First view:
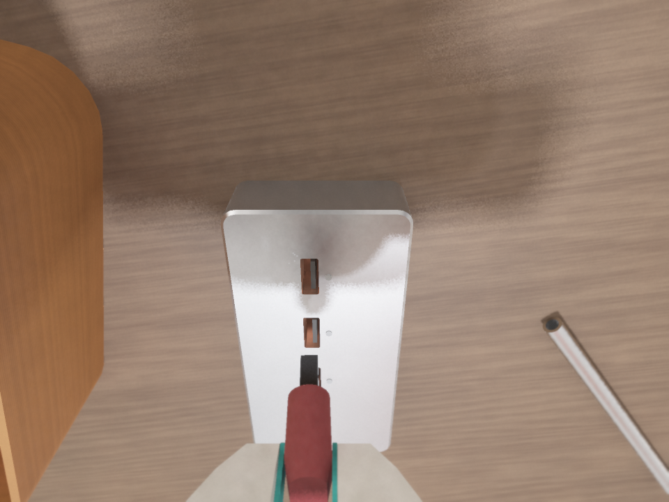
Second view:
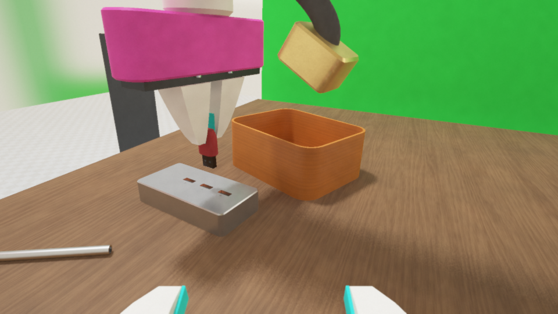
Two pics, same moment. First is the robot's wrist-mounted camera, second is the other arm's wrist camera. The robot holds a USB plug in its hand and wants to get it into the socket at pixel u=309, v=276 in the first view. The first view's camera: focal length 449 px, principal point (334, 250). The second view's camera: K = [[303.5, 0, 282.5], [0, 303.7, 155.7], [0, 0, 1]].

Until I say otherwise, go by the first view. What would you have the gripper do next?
Tilt the USB plug's tail end 2° to the left, pivoting on its leading end. Move the USB plug 1.8 mm to the left and 15.0 mm nearer to the camera. Then push it straight in.
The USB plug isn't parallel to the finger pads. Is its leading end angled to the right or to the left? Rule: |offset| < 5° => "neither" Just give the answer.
neither
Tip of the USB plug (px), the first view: (309, 370)
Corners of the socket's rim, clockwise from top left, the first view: (300, 258), (318, 258), (319, 294), (301, 294)
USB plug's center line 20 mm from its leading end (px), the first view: (309, 436)
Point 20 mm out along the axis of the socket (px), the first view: (306, 322)
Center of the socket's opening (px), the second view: (224, 193)
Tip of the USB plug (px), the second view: (209, 166)
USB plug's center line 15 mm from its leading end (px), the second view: (208, 150)
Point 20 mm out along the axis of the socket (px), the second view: (223, 172)
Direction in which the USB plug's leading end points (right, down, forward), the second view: [-0.01, 0.91, 0.40]
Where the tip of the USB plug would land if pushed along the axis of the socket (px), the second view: (211, 188)
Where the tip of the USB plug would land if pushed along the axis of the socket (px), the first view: (313, 317)
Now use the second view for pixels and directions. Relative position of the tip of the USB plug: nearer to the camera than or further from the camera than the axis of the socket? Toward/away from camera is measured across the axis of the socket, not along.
Further
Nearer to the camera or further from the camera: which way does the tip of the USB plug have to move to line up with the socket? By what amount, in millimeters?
Nearer, 10.0 mm
